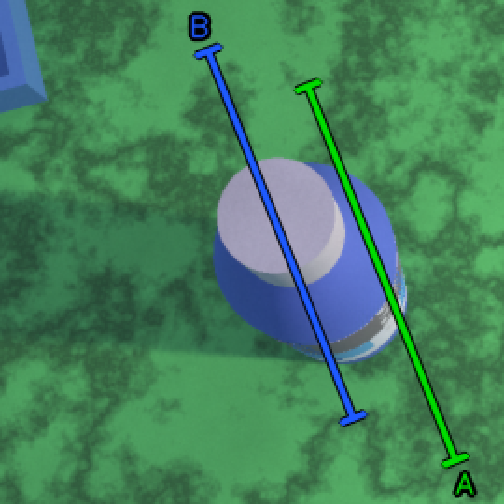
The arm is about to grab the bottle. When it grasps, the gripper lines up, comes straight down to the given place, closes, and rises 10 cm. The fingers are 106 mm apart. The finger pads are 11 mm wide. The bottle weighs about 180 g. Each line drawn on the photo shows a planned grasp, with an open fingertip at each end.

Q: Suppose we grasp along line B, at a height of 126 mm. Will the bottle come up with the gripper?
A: Yes
